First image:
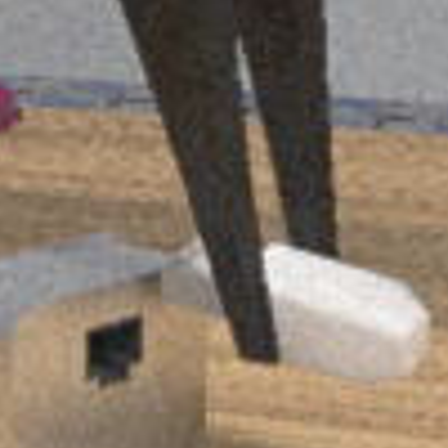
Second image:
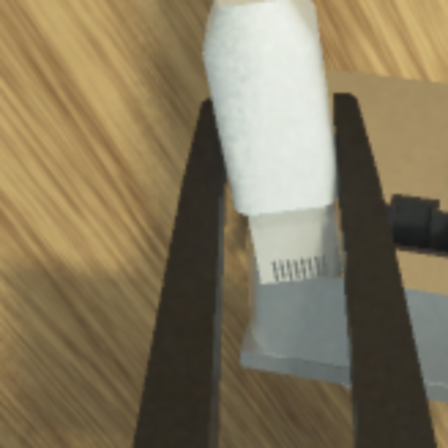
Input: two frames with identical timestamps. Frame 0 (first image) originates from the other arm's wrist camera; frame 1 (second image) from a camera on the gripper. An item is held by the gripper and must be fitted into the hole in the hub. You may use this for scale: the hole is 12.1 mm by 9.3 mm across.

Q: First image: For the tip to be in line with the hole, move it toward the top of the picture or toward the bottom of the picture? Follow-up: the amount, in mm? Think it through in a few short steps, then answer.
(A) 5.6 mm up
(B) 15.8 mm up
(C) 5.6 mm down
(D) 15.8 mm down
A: Tip at (179,268), hole at (114,346)
Gap along the axis ≈ 1.4 mm
Pushed straight in, it lands at (173,266)
Its miss has a component of 92.7 px toward the top of the picture
Scale that way ≈ 5.86 px/mm
Offset = 92.7 / 5.86 = 15.8 mm
Answer: D
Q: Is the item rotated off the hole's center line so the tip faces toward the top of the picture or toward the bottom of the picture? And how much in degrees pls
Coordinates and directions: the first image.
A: 3° up
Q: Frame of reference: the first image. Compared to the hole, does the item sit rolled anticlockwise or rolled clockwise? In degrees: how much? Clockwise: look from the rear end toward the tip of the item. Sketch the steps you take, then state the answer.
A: Across its tip, its midline runs from (179,290) to (179,245)
Matched to the hole, that would run from (176,292) to (182,244)
So it's rolled about 12° anticlockwise
Answer: 12° anticlockwise
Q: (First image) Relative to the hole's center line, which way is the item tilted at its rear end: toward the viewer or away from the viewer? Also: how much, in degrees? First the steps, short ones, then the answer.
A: Tip at (179,268)
30 mm back along its center line: (333,318)
If it were straight, that would be at (319,303)
The difference has a component of 20.0 px away from the viewer
At about 3.4 px/mm, that's 20.0 / 3.4 = 5.9 mm
Its rear end leans asin(5.9 / 30) = 11° that way, so its tip points toward the viewer
Answer: 11° away
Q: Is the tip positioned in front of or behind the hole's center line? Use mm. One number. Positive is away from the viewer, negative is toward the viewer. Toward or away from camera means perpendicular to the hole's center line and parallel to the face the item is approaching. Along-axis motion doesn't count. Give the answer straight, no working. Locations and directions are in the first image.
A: 9.6
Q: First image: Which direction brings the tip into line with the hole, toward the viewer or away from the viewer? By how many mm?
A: 9.6 mm toward
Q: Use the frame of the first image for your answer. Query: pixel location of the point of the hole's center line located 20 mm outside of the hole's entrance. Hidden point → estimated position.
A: (205,373)
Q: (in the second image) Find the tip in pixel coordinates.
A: (301,264)
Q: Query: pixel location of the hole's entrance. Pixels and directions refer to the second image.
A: (411,229)
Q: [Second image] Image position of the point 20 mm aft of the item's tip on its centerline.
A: (281,151)
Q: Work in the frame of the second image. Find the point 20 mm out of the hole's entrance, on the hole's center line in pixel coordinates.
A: (419,131)
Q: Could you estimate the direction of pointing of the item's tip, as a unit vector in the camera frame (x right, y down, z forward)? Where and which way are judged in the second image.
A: [0.15, 0.89, 0.44]
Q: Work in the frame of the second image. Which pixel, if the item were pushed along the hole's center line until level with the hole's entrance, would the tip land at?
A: (301,271)
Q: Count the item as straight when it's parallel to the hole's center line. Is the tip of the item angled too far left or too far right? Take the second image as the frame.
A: Too far right
